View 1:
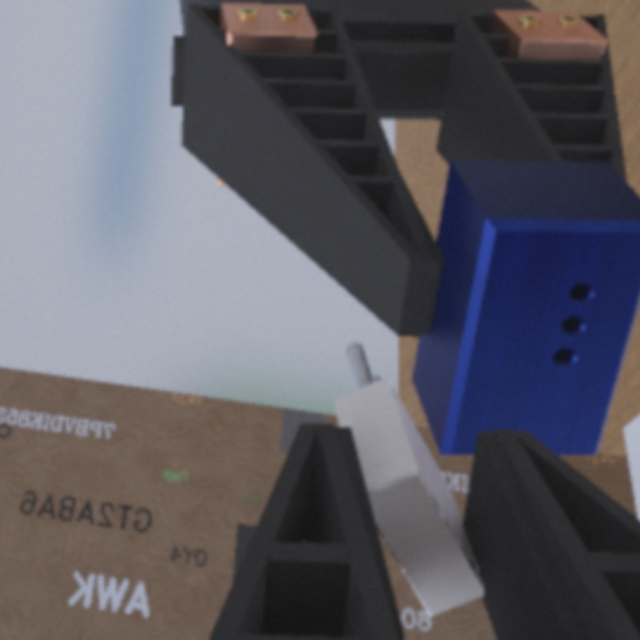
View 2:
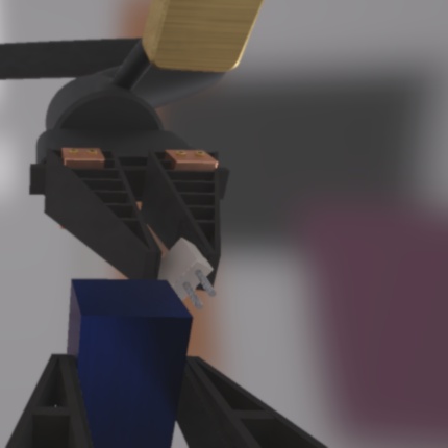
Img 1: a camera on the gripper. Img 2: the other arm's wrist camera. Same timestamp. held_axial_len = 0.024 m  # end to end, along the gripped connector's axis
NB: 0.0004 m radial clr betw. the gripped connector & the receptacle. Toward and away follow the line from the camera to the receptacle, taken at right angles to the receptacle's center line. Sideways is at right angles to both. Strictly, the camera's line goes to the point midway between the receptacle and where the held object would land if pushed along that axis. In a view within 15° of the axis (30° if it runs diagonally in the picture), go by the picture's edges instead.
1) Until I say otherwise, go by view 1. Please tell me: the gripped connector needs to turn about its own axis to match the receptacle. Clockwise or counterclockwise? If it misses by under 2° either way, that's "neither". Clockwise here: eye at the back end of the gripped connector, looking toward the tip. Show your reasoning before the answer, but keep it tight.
Across its tip, its midline runs from (366, 385) to (380, 379)
Matched to the receptacle, that would run from (365, 382) to (381, 382)
So it's rolled about 31° counterclockwise
So: Clockwise
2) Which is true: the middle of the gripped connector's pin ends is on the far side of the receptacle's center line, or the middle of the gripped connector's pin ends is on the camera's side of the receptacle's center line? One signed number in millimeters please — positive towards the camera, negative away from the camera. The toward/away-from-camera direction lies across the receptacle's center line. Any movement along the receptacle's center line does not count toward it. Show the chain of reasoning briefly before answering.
View 1: tip at (373, 382), receptacle at (573, 326)
View 2: tip at (199, 306), receptacle at (102, 331)
Let g be the gap along the axis, d the offset away from view 1's camera, and s the offset to the right in view 1
s ≈ -24.6 mm
In view 1 it looks -4.6 mm out along the axis: 0.7 g + 0.71 d + 0.09 s = -4.6
In view 2 it looks -0.6 mm out along the axis: 0.61 g - 0.52 d + 0.6 s = -0.6
Solving: g = 11.1 mm, d = -14.3 mm
So: 14.3
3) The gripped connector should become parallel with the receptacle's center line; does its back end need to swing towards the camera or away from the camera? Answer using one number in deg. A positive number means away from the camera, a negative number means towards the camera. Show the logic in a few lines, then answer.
If it were straight, the gripped connector would be seen about 43° from end-on
It's seen about 38° from end-on
Its back end leans 43 - 38 = 5° towards the camera, so its tip points away from the camera
So: 5
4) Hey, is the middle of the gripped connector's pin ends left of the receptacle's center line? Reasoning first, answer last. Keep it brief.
Tip at (373, 382), receptacle at (573, 326)
Gap along the axis ≈ 11.2 mm
Pushed straight in, it lands at (353, 321)
Its miss has a component of 195.4 px left
Scale that way ≈ 7.95 px/mm
Offset = 195.4 / 7.95 = 24.6 mm
So: Yes
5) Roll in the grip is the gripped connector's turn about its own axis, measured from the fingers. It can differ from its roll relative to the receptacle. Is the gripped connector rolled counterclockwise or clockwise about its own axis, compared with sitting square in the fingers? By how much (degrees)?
Counterclockwise, 31°
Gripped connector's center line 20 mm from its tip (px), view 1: (414, 513)
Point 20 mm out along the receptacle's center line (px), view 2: (88, 289)
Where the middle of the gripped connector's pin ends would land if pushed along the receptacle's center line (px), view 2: (218, 332)
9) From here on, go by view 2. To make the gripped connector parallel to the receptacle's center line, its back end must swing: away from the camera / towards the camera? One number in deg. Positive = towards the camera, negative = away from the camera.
-3
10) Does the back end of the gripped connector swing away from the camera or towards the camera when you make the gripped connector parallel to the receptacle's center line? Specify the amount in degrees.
Away, 3°
